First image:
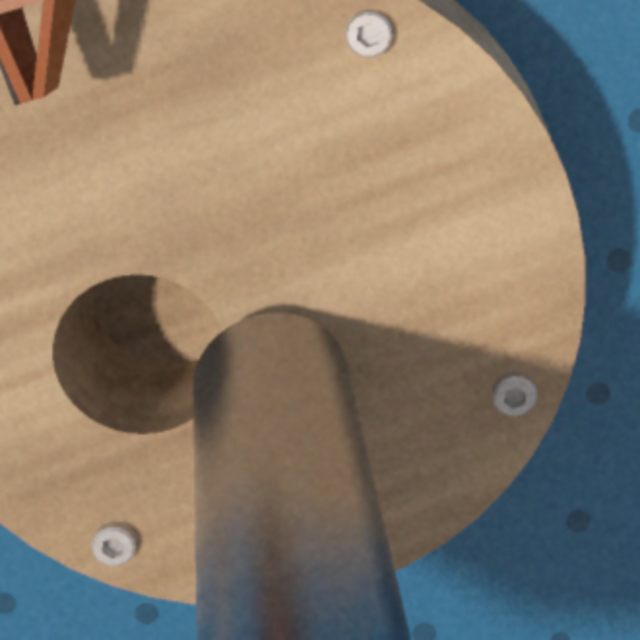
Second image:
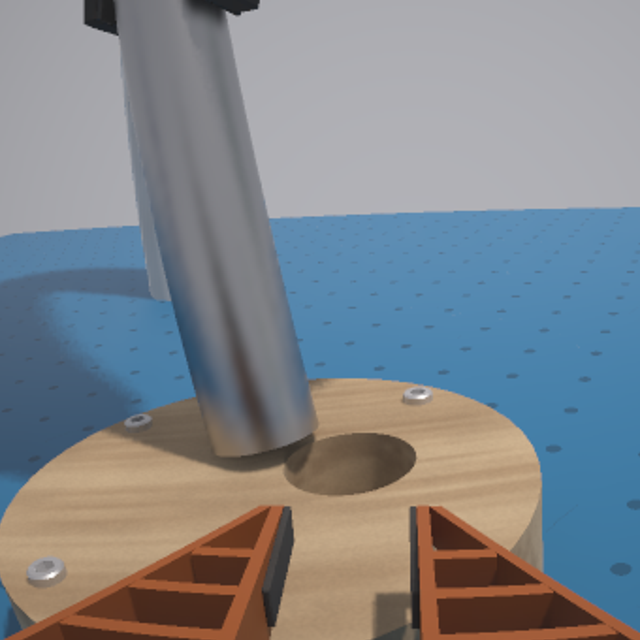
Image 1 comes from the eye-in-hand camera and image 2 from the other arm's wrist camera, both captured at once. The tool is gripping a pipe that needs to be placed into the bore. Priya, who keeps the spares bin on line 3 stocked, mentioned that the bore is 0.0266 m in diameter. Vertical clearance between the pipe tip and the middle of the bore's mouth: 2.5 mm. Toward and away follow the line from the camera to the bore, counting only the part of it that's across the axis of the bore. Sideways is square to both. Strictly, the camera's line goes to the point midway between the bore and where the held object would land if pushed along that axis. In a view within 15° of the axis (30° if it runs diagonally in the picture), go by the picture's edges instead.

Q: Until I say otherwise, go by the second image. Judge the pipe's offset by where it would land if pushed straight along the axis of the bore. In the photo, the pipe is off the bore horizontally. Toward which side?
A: The left side
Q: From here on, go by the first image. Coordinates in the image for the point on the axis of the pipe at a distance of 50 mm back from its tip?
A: [300, 615]
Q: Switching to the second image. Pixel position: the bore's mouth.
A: [349, 461]
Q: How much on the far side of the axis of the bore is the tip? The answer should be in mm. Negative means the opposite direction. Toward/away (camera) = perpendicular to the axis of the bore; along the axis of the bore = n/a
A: 13
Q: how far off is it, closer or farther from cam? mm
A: farther, 13 mm
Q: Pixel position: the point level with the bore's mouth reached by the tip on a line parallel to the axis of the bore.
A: [267, 447]
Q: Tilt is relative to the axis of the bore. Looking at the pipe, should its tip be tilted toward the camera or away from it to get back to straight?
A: away
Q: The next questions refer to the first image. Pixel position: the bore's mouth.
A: [140, 355]
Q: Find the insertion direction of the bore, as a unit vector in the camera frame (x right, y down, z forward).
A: [-0.06, -0.21, 0.98]
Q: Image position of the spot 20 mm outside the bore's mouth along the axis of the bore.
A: [109, 419]
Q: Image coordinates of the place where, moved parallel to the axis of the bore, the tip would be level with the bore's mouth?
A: [273, 373]
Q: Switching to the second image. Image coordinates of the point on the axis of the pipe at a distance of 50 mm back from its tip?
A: [207, 205]
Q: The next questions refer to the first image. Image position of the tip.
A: [271, 381]
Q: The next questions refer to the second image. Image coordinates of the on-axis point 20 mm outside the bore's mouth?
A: [336, 368]
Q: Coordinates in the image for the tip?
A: [265, 436]
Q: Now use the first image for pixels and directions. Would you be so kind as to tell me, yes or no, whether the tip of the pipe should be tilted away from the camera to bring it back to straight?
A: Yes
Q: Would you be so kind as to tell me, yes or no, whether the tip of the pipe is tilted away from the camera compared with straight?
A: No
